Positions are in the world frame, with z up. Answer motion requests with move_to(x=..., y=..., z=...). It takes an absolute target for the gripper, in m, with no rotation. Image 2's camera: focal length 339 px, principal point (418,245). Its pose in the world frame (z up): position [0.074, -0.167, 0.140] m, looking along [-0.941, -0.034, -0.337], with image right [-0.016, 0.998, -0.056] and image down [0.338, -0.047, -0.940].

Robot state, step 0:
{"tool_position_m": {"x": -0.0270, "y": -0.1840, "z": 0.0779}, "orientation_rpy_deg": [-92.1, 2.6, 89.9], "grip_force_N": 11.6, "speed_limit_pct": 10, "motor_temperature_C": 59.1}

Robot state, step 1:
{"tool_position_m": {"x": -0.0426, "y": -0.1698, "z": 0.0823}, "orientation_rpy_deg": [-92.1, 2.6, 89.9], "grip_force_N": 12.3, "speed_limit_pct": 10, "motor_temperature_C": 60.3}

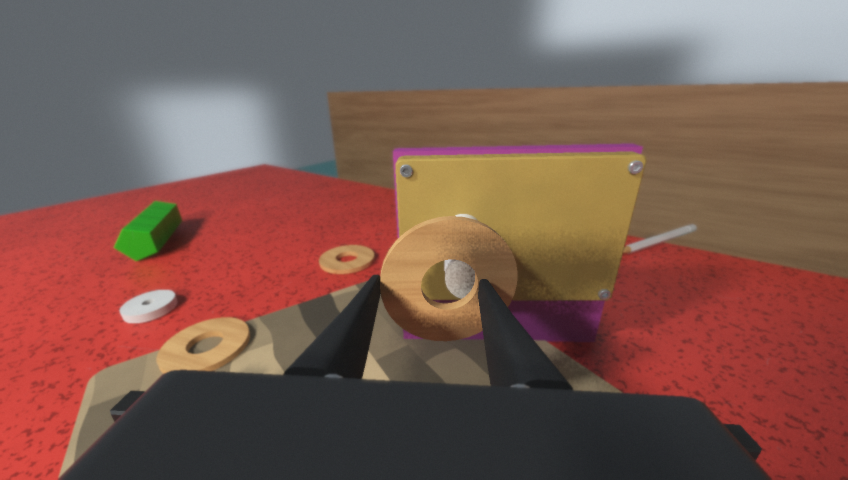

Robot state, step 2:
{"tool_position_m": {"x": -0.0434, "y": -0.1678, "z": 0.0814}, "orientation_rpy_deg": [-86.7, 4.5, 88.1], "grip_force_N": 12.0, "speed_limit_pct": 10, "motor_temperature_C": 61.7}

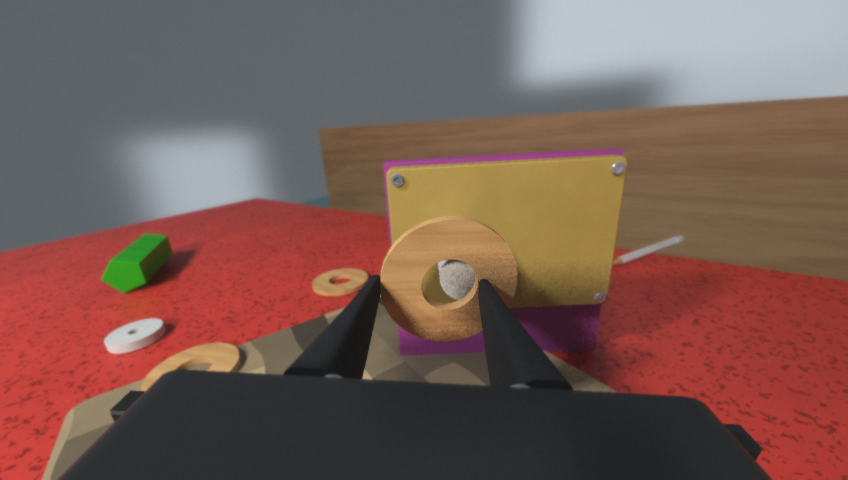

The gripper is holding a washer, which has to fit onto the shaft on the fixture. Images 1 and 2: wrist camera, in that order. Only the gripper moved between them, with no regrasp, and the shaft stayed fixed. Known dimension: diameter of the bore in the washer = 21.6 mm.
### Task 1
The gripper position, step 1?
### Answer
{"x": -0.0426, "y": -0.1698, "z": 0.0823}
